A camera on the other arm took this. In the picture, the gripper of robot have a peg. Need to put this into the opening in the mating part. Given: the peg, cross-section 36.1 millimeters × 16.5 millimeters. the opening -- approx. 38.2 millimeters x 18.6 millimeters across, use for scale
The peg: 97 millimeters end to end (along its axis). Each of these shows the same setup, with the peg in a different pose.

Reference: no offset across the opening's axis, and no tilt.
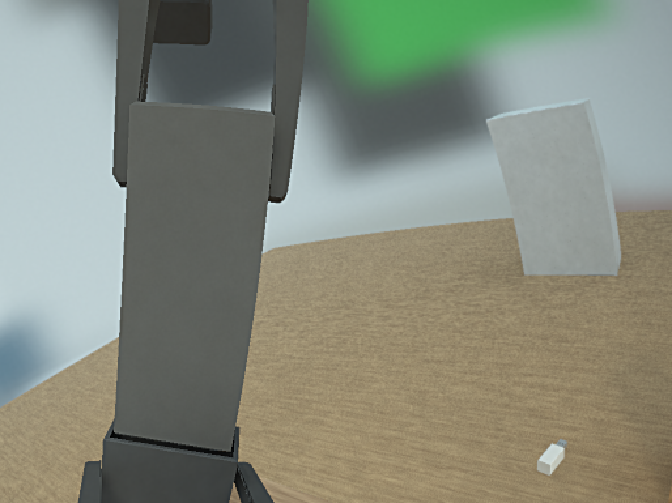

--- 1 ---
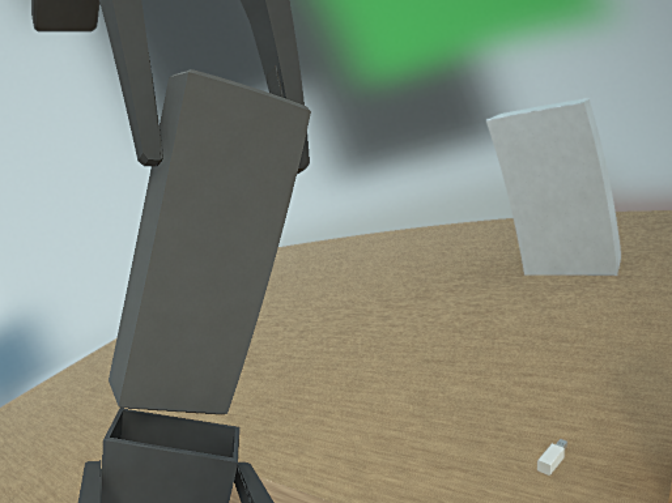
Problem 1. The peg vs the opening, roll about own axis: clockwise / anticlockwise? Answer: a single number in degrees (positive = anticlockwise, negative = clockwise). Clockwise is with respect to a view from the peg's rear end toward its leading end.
25

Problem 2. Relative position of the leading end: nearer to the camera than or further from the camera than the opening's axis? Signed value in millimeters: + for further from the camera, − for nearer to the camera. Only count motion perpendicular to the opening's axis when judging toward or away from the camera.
5

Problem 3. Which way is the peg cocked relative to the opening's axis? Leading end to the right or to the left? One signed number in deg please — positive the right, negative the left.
-8
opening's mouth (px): x=174, y=432

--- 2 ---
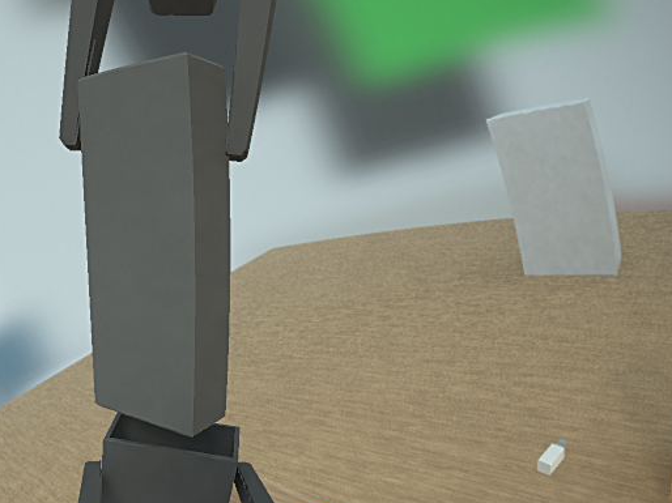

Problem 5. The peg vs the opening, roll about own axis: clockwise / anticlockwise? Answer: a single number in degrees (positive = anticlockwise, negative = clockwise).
-29

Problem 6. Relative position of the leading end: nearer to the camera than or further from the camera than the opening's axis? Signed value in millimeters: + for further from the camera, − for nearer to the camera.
-8

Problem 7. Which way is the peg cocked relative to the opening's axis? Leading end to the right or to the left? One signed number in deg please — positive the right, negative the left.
5
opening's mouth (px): x=174, y=432

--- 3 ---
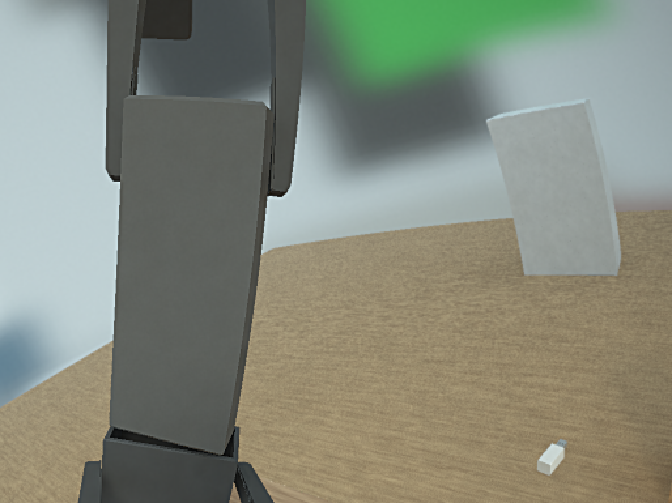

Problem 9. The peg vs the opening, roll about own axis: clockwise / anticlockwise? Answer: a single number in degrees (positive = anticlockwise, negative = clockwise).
-10

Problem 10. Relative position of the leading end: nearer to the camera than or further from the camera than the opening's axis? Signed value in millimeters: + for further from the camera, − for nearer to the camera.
-2

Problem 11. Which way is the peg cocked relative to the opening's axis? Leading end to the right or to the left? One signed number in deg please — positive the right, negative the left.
0
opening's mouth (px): x=174, y=432

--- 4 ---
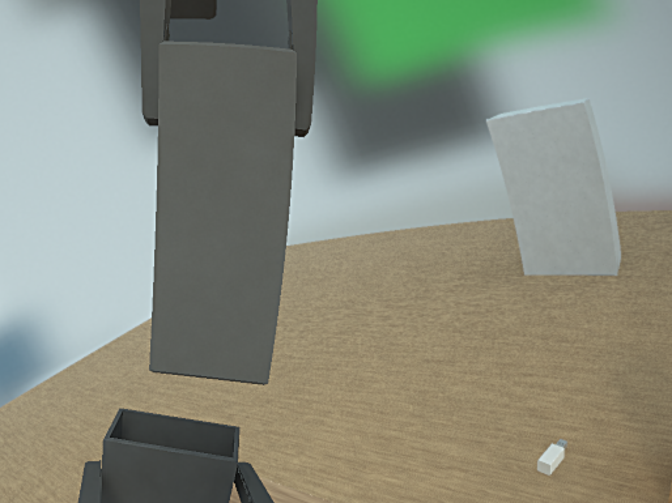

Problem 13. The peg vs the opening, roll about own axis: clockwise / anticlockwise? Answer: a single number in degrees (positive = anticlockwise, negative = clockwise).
2

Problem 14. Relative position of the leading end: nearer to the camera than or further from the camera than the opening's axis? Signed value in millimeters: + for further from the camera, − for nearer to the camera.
8

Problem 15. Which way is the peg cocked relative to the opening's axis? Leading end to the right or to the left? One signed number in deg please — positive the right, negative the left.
2
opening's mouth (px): x=174, y=432

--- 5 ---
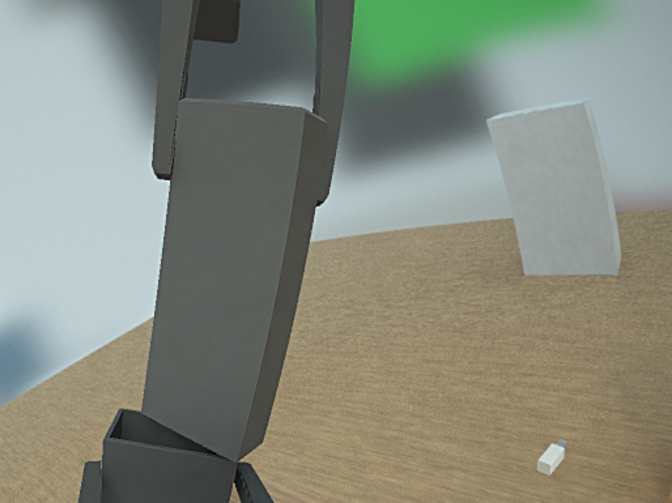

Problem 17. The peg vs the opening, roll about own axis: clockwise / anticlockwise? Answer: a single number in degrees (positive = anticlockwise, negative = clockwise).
-29

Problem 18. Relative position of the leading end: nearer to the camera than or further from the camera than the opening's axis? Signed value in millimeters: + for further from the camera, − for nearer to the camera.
0

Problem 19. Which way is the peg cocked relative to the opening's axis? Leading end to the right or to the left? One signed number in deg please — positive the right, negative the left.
-3
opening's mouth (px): x=174, y=432

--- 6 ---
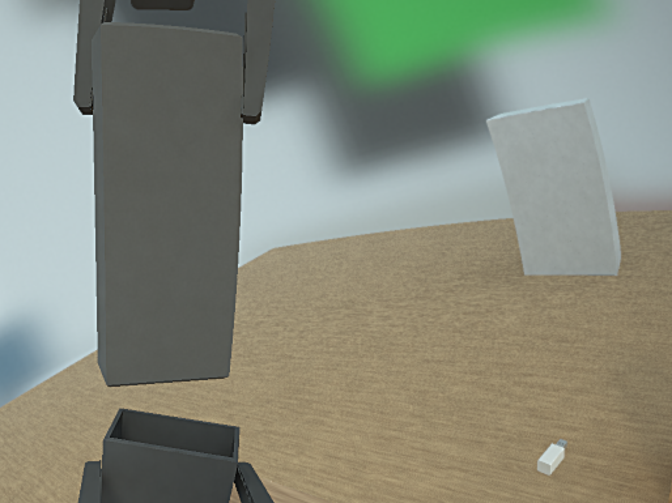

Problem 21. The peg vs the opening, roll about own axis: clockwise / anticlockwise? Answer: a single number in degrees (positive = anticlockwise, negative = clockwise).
24

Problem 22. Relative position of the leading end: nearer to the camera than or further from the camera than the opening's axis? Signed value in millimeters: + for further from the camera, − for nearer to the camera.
-2

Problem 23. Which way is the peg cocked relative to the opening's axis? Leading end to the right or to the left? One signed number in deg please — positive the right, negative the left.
3
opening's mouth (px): x=174, y=432

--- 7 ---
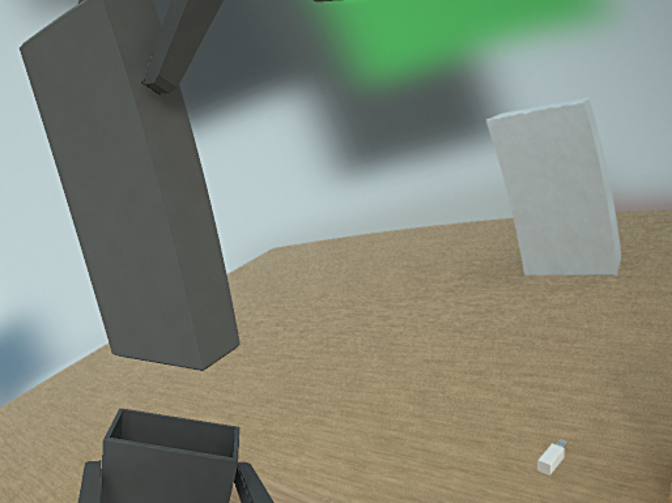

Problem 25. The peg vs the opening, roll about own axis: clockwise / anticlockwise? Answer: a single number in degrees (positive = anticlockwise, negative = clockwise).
-35

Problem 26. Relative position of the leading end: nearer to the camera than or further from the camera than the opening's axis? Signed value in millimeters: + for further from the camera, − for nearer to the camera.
-3

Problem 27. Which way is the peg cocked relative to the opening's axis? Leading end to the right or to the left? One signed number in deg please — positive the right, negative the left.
18
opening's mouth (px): x=174, y=432
